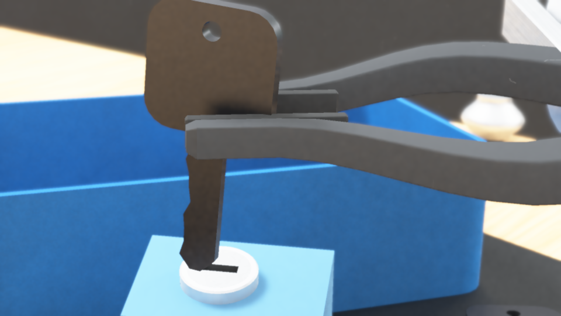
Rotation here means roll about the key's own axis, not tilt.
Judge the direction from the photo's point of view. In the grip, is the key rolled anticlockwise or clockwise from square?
clockwise

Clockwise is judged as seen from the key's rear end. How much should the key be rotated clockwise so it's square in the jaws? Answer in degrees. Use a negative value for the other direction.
-25

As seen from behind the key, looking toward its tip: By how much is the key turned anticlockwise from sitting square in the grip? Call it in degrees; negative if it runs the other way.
-25

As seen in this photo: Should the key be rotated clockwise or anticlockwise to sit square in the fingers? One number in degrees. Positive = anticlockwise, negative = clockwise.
25
